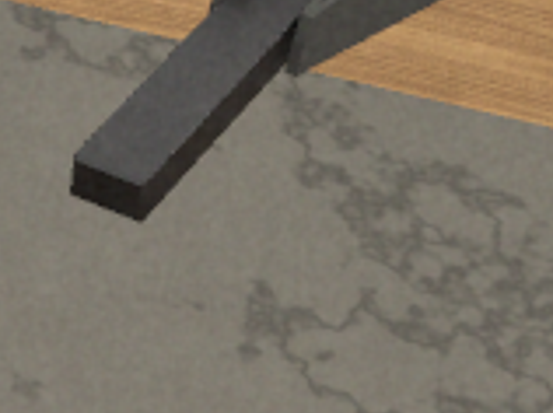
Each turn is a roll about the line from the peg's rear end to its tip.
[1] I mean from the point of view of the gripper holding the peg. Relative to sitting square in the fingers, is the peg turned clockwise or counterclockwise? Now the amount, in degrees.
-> clockwise, 6.0°
